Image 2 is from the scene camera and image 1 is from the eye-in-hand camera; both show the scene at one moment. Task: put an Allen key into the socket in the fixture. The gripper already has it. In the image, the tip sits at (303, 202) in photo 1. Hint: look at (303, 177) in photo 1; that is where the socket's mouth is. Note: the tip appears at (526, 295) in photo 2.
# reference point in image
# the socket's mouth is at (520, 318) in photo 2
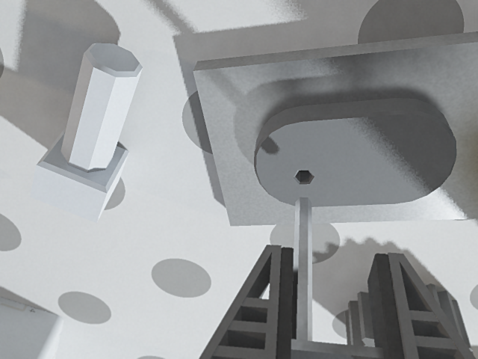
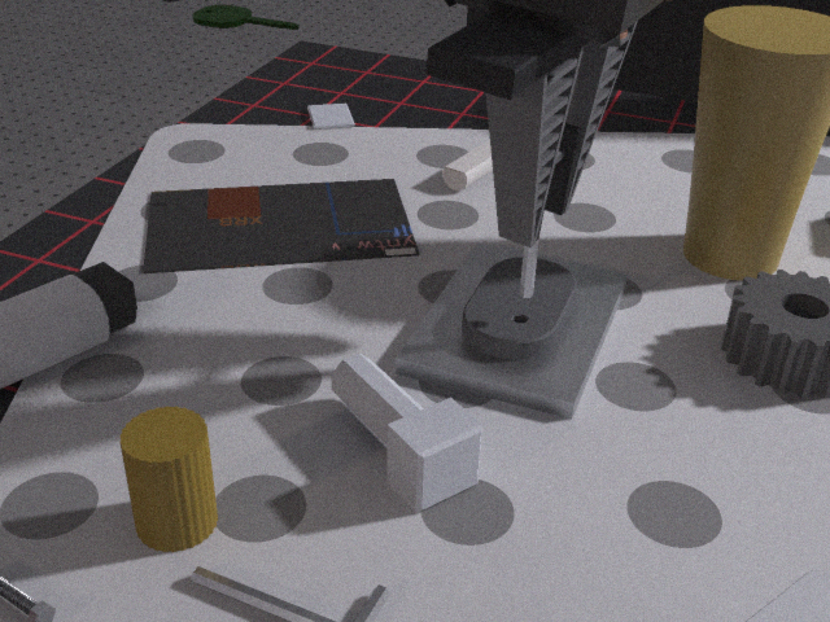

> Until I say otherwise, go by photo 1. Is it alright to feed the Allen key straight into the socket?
Not yet. Twist the Allen key 8° anticlockwise, as seen from its tail end. Move the Allen key 1 mm nearer to the camera. Then guide it straight in.
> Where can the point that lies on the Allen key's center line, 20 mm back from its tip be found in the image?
(302, 270)
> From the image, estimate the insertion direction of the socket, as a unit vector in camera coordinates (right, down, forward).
[0.12, -0.63, 0.77]
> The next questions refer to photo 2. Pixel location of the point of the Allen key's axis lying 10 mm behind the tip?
(529, 263)
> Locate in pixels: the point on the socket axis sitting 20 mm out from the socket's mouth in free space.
(526, 254)
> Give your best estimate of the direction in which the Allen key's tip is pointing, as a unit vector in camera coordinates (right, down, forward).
[-0.02, 0.83, 0.55]
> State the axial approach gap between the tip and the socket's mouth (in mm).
8
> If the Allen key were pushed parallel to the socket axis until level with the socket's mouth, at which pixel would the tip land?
(523, 319)
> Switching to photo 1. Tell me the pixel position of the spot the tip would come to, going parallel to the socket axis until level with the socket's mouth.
(303, 180)
